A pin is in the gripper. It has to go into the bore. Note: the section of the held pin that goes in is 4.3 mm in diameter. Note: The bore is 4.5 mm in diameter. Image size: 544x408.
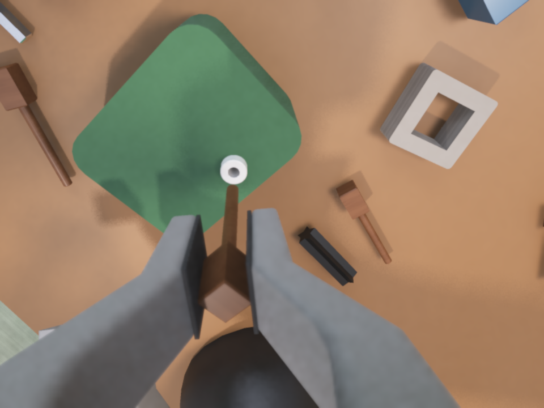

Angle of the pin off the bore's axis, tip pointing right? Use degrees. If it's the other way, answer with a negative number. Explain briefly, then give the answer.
Tip at (232, 189)
50 mm back along its center line: (226, 285)
If it were straight, that would be at (226, 285)
The difference has a component of 0.0 px left
At about 4.08 px/mm, that's 0.0 / 4.08 = 0.0 mm
Its rear end leans asin(0.0 / 50) = 0° that way
Answer: 0
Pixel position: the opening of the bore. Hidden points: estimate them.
(233, 172)
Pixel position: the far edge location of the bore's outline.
(233, 178)
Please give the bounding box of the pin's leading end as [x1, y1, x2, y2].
[226, 184, 238, 194]
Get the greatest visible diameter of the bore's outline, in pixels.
12
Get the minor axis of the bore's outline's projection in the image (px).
11
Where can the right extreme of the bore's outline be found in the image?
(239, 173)
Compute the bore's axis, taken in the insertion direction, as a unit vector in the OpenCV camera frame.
[-0.05, -0.51, 0.86]
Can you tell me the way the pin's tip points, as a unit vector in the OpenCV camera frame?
[-0.05, -0.51, 0.86]
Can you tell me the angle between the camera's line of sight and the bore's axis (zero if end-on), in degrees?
26
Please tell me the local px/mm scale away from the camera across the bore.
2.4
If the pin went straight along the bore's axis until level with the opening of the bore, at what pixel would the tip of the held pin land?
(233, 172)
